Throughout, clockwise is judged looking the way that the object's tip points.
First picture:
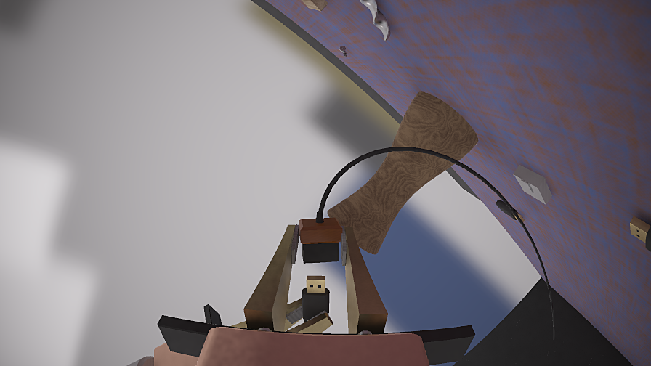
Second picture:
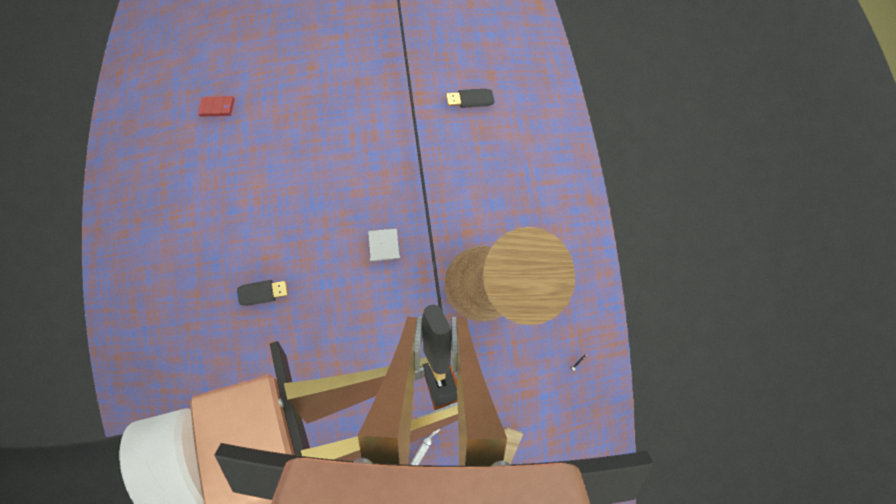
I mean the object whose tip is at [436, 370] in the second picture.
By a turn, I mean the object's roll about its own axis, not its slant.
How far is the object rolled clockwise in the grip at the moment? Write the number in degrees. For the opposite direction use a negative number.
-24
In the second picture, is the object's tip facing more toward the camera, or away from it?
away
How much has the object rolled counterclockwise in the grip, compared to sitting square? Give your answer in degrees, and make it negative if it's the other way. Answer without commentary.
+24
